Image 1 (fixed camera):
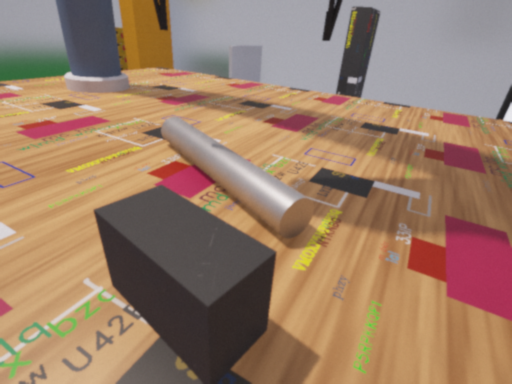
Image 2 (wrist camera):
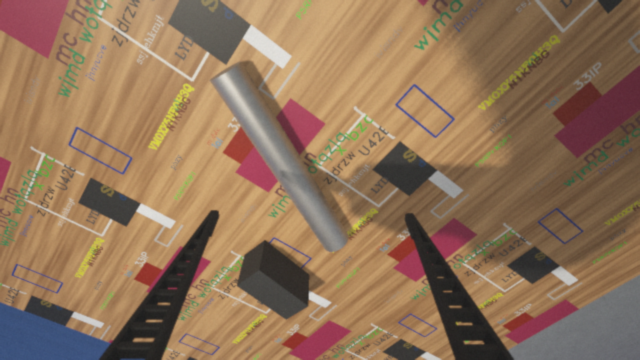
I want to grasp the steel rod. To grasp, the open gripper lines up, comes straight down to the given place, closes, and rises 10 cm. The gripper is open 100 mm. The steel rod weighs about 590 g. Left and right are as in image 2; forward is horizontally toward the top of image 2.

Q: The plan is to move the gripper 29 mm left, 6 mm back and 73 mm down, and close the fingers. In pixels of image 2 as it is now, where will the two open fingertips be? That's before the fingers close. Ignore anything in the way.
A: (205, 160) and (342, 162)

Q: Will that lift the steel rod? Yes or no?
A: No

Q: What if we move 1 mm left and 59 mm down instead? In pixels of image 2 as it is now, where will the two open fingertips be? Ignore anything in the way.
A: (238, 161) and (383, 164)

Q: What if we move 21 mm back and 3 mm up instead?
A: (223, 246) and (401, 248)

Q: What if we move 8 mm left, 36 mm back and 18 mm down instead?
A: (221, 242) and (378, 244)

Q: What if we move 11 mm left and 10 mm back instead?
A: (202, 228) and (383, 231)
